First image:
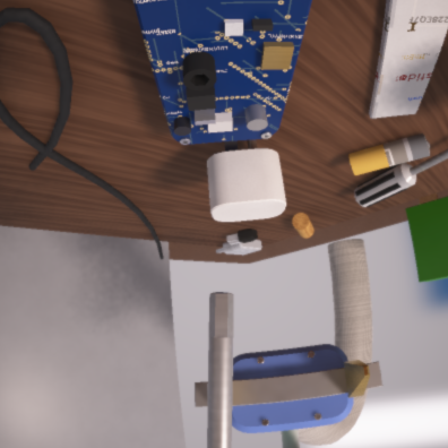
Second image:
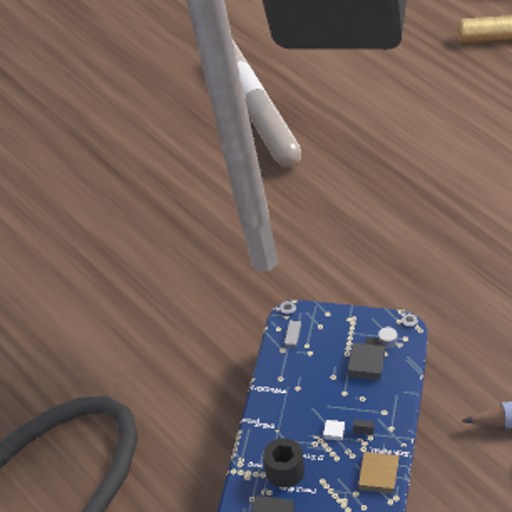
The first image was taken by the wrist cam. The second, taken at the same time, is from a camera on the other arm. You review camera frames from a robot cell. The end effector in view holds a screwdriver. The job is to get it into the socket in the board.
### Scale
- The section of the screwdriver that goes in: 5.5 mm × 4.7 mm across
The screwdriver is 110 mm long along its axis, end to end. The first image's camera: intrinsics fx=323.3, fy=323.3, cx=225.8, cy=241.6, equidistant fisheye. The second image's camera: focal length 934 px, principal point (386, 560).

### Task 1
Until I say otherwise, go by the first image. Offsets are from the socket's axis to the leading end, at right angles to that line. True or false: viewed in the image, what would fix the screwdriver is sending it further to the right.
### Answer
False
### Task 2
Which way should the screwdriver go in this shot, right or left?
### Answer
It should go left.
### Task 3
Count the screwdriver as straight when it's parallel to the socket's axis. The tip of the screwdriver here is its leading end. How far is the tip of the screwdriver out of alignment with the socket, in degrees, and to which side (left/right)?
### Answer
6 degrees, right
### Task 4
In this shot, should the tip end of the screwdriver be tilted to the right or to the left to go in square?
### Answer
It should be tilted to the left.
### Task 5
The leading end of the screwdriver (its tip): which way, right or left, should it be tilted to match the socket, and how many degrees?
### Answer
Left, 6°
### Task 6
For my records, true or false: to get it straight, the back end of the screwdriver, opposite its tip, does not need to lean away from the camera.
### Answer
False
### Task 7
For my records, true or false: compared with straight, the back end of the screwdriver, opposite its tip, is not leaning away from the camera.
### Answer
True
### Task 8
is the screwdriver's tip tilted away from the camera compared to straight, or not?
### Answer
yes
